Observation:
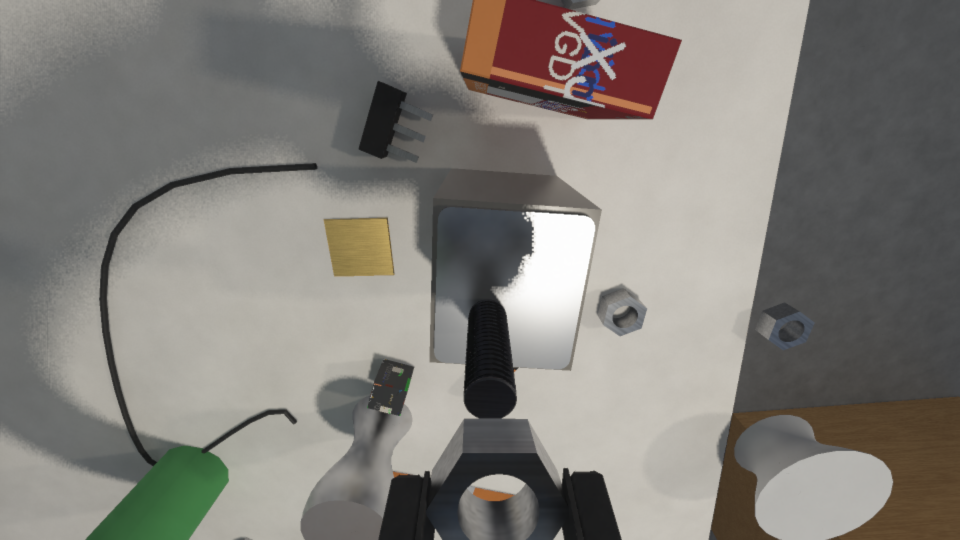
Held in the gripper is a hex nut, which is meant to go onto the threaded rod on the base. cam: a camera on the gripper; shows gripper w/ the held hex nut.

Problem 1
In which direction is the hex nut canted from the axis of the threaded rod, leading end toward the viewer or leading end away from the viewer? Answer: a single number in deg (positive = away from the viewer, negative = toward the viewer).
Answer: +15

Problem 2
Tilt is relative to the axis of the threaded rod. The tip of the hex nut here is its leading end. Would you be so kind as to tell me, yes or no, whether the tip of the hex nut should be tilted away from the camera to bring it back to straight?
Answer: No

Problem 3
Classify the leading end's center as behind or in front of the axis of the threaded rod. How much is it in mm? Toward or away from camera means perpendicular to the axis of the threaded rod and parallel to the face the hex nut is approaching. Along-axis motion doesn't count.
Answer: Behind, 2.3 mm

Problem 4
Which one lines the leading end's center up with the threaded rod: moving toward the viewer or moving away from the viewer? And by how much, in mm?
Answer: Toward, 2.3 mm
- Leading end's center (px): (494,469)
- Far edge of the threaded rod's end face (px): (491,420)
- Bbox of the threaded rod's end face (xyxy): [465, 379, 515, 420]
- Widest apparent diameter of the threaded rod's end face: 51 px
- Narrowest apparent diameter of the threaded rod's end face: 40 px
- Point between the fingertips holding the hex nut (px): (496,491)
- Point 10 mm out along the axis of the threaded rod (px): (491,427)
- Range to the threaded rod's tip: 11.4 cm
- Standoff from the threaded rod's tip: 20.8 mm
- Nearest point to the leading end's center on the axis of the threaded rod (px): (492,462)
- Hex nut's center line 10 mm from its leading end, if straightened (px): (496,509)
